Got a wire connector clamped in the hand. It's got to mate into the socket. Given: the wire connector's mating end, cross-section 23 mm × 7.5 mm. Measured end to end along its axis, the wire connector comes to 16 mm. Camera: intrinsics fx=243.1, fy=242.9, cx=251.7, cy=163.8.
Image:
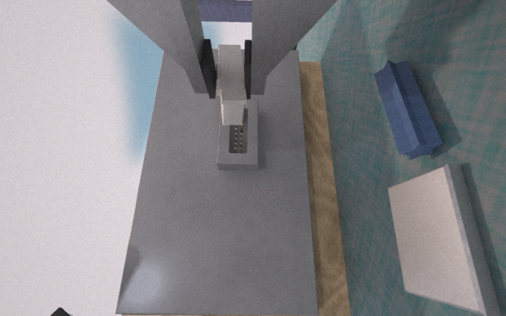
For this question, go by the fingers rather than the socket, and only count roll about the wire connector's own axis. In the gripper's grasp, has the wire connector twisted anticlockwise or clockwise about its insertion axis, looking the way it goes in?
Anticlockwise
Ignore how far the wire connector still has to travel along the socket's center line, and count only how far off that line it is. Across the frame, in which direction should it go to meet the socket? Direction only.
right
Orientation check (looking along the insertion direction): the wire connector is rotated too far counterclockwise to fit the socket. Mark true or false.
True
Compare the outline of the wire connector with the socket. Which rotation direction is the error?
Counterclockwise
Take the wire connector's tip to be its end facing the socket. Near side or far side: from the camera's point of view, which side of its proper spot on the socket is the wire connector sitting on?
Far side
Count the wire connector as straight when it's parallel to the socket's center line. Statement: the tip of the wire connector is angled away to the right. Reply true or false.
false
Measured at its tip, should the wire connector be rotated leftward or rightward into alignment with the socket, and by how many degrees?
Rightward, 5°
